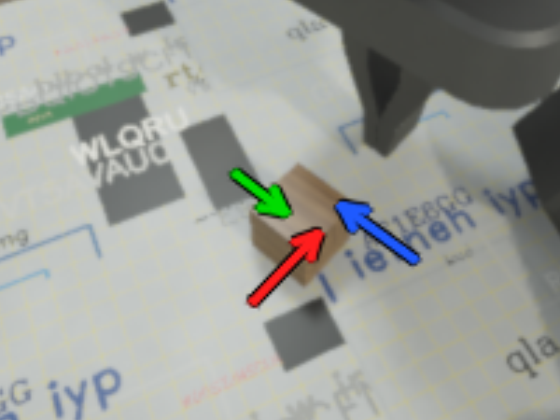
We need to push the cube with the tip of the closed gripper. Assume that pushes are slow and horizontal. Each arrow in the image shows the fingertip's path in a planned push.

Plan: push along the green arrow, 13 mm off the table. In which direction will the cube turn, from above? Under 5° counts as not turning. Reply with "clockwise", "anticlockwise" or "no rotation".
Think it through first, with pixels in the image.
The push goes from (235, 173) to (284, 211).
In the image, it goes mostly right.
The center of mass is at (301, 224).
The push's line passes through the center of mass.
Pushing right, through the center of mass, slides it with almost no turn.
Answer: no rotation
